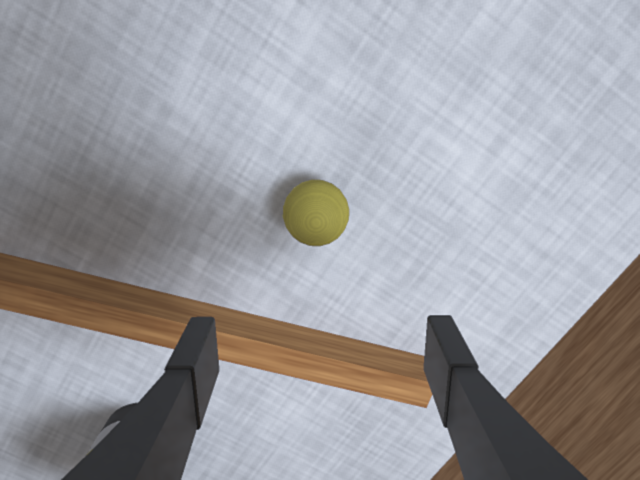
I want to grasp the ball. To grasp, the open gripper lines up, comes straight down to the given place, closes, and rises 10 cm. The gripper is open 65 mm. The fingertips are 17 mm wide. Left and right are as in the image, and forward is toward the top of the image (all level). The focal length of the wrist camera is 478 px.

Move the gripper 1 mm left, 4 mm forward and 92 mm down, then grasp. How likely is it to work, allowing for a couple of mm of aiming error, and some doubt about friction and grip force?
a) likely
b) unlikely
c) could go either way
a

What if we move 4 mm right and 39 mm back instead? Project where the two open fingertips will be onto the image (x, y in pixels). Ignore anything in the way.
(237, 443) and (428, 442)

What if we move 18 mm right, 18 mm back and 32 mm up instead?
(267, 469) and (515, 467)

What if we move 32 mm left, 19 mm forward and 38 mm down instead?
(148, 246) and (321, 244)

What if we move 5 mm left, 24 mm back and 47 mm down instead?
(232, 333) and (386, 332)

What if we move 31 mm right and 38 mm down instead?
(317, 291) and (484, 290)

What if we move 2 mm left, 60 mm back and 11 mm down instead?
(230, 467) and (402, 465)

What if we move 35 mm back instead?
(225, 434) and (417, 433)

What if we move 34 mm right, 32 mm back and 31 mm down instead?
(323, 372) and (487, 371)
